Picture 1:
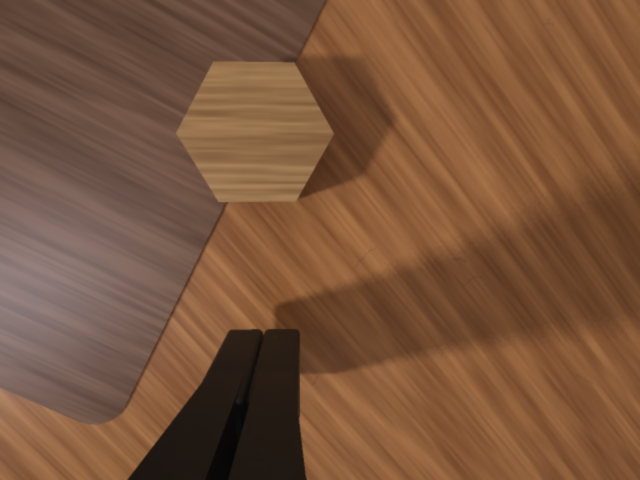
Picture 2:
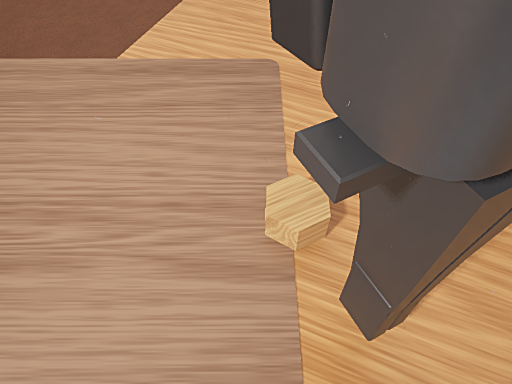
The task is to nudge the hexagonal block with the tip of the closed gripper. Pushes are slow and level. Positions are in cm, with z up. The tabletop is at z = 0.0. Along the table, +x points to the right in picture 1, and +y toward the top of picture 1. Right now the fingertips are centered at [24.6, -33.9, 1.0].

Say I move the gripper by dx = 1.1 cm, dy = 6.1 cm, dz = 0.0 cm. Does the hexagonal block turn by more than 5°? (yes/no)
yes
